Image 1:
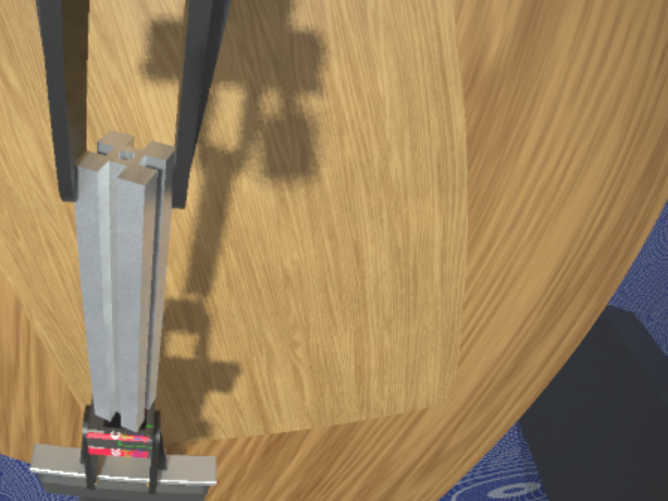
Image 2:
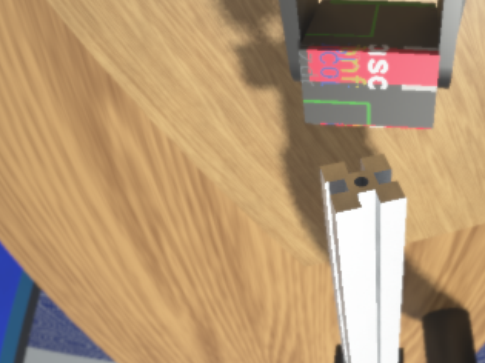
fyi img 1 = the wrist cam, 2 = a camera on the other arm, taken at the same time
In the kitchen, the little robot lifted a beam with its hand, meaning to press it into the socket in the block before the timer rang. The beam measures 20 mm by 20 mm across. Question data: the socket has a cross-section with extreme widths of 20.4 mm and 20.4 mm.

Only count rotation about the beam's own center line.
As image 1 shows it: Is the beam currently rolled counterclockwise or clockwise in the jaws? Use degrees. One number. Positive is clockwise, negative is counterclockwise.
22
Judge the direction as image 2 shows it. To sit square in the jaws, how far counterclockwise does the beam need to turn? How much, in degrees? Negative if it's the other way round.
-22
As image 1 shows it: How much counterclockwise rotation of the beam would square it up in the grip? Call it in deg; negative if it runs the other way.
22
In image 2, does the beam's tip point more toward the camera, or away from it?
Toward
